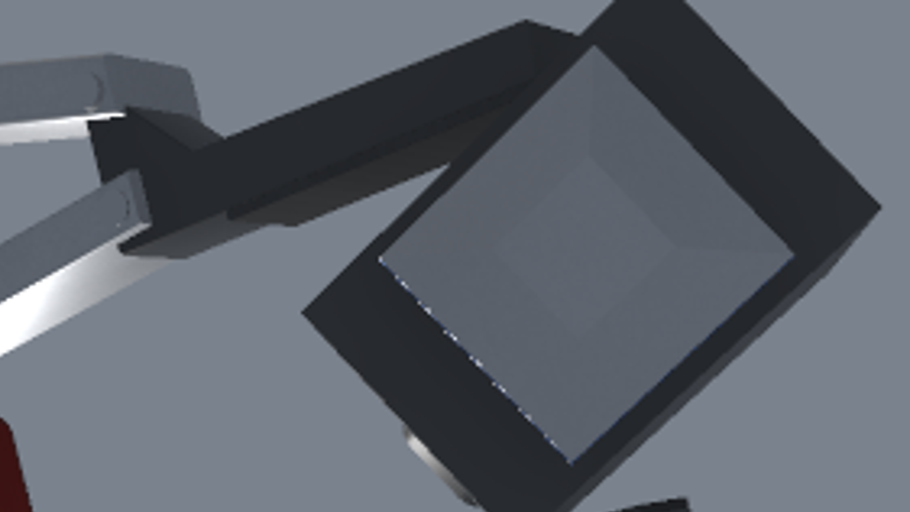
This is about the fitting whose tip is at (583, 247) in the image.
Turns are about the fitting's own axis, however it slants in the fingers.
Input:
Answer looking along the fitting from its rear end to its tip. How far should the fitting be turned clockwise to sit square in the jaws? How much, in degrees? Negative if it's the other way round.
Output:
-29
